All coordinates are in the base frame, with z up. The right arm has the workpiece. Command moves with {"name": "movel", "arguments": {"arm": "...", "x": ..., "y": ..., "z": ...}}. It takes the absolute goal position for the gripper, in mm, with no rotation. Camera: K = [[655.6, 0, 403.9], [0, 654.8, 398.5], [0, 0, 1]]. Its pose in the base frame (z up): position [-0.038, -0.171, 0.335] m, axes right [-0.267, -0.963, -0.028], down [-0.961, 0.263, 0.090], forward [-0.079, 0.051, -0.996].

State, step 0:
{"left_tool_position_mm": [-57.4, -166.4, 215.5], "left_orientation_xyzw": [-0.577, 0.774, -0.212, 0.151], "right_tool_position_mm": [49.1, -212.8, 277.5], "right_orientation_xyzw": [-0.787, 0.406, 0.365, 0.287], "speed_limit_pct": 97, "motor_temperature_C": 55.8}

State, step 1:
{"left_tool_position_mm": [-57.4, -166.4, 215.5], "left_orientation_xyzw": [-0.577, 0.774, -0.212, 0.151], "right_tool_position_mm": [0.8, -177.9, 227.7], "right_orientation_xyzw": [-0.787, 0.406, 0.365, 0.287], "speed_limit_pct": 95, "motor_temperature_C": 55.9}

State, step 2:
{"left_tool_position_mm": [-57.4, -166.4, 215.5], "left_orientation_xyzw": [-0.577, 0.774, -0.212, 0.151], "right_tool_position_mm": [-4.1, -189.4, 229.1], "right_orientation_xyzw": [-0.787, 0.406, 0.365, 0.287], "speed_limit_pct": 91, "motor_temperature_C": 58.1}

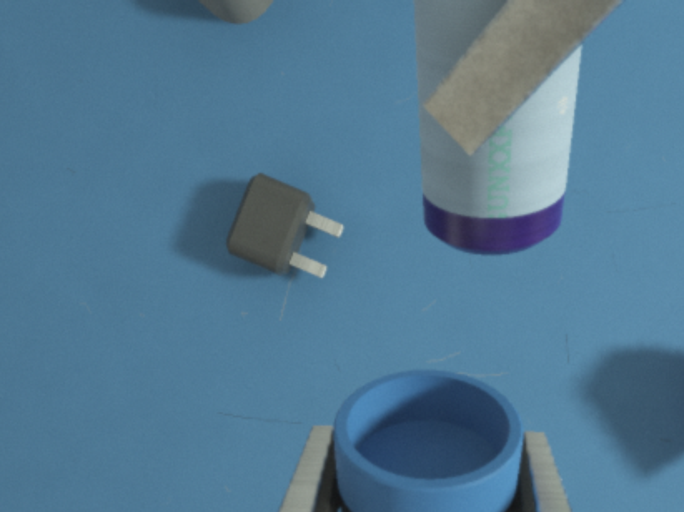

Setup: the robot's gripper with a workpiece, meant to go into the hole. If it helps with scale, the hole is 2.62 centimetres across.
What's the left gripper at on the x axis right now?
-57.4 mm
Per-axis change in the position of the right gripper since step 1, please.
[-4.9, -11.5, 1.4]
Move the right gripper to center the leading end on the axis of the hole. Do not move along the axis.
{"name": "movel", "arguments": {"arm": "right", "x": -16.3, "y": -174.6, "z": 254.4}}
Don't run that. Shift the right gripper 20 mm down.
{"name": "movel", "arguments": {"arm": "right", "x": -4.1, "y": -189.4, "z": 209.1}}
